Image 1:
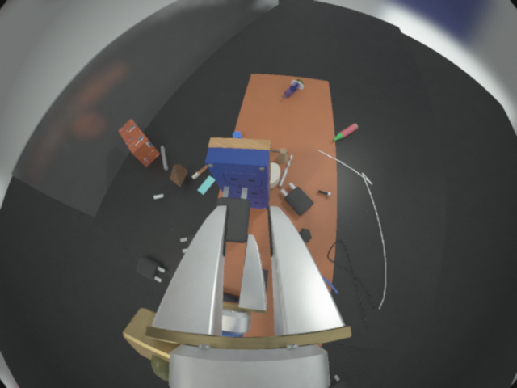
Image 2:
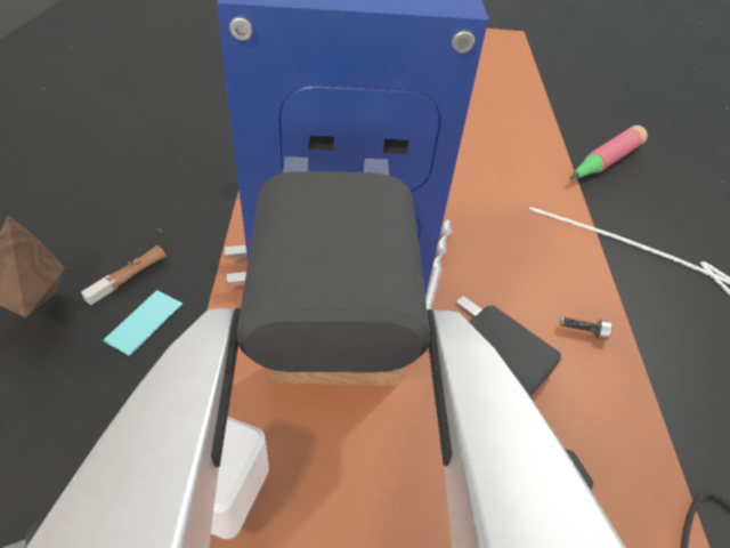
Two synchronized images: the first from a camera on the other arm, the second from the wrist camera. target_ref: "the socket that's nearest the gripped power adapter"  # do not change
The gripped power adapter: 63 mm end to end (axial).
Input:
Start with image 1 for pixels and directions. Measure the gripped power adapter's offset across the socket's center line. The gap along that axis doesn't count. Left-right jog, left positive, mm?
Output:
-7 mm
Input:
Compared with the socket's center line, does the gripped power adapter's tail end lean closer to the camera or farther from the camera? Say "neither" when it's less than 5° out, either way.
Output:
neither
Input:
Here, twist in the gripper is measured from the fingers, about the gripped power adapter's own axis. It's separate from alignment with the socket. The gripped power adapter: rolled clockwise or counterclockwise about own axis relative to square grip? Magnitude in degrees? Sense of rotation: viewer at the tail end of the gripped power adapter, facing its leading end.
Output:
0°
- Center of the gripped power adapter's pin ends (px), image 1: (236, 187)
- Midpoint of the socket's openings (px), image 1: (242, 180)
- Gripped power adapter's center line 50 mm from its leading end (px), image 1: (230, 228)
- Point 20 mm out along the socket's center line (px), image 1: (240, 195)
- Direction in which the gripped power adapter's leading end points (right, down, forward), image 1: [0.10, -0.92, 0.37]
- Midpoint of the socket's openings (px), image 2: (358, 144)
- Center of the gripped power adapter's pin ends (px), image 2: (336, 163)
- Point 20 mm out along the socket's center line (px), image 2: (359, 188)
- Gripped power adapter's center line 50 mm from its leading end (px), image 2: (334, 298)
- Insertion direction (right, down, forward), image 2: [-0.02, -0.74, 0.67]
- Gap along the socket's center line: 11 mm
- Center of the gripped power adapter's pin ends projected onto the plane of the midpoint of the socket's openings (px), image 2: (337, 140)
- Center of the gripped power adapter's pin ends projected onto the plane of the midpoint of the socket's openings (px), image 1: (237, 179)
